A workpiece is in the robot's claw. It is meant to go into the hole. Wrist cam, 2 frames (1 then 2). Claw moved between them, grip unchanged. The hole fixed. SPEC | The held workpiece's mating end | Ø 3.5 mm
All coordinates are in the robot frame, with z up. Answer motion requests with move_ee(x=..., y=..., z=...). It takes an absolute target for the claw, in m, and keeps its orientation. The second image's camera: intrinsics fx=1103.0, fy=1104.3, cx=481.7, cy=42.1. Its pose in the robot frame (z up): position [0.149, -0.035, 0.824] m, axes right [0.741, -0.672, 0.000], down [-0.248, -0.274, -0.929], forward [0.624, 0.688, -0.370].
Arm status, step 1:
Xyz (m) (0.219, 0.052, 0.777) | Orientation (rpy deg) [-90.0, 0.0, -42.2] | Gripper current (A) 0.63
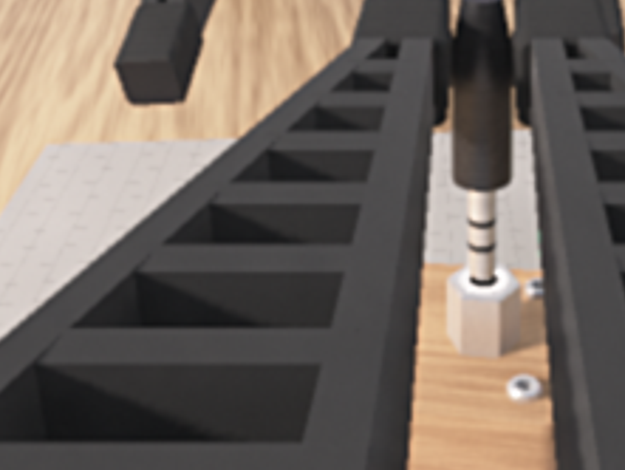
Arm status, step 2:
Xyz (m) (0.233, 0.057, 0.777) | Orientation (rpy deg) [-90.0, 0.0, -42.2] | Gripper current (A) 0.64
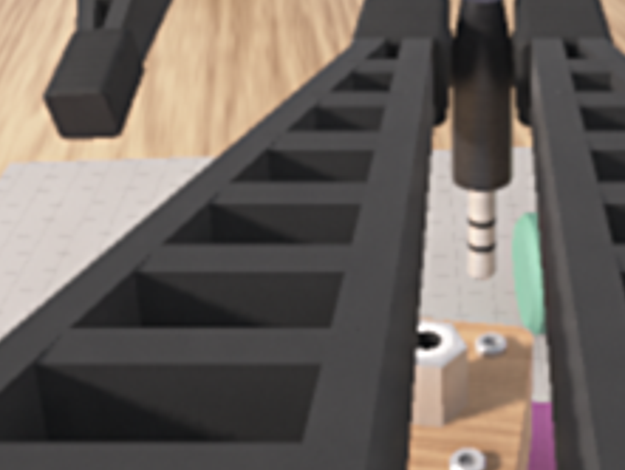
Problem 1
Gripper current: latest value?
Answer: 0.64 A
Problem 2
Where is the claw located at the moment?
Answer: (0.233, 0.057, 0.777)
